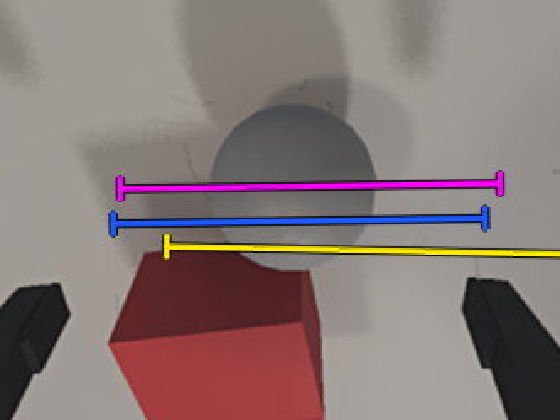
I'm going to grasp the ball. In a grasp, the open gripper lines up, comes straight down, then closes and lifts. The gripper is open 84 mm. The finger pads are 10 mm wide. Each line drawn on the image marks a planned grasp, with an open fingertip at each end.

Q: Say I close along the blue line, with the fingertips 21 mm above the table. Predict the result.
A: It's held firmly, and lifts cleanly.
